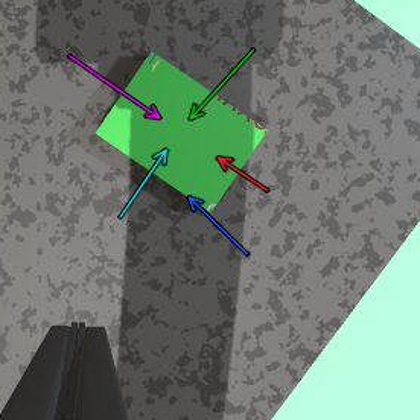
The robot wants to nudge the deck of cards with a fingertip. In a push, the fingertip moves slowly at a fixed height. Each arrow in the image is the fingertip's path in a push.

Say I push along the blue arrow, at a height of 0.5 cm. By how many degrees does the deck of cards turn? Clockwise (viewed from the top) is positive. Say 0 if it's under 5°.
10
